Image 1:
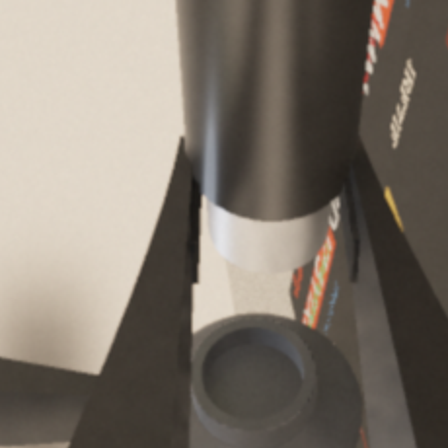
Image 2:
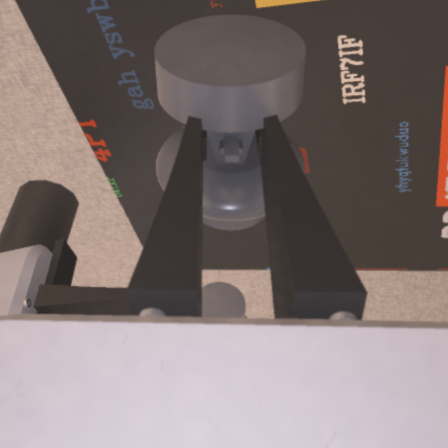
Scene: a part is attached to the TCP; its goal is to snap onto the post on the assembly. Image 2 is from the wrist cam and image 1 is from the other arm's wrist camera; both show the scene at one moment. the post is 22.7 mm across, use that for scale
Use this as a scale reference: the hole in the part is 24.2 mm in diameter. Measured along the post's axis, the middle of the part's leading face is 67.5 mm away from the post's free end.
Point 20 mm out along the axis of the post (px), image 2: (219, 275)
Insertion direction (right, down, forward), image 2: [0.05, 0.82, 0.57]
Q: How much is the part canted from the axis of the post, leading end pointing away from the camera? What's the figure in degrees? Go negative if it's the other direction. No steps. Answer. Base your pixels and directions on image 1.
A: 0
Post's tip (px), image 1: (268, 221)
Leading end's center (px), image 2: (229, 201)
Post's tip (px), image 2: (220, 303)
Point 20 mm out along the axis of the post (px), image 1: (266, 278)
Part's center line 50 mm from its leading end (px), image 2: (229, 88)
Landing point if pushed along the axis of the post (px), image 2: (228, 309)
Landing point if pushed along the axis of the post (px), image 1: (253, 205)
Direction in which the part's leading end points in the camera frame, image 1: [-0.10, -0.64, -0.76]
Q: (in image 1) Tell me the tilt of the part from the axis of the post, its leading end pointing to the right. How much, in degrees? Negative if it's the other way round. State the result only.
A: -3
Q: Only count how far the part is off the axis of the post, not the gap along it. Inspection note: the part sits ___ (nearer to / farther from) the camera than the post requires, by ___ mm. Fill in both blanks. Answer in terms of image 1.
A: Farther from, 4 mm
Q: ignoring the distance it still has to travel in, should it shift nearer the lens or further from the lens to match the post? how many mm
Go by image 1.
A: nearer the lens, 4 mm
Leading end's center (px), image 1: (252, 372)
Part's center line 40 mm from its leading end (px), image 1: (259, 444)
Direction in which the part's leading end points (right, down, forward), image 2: [0.06, 0.85, 0.53]
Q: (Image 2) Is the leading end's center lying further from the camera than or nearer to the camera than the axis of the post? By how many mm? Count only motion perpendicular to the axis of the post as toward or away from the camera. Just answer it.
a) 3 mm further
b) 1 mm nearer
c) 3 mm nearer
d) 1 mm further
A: c
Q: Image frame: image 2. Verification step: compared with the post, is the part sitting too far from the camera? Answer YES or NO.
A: NO
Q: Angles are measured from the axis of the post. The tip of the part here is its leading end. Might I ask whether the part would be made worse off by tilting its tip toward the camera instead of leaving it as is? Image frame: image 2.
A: Yes
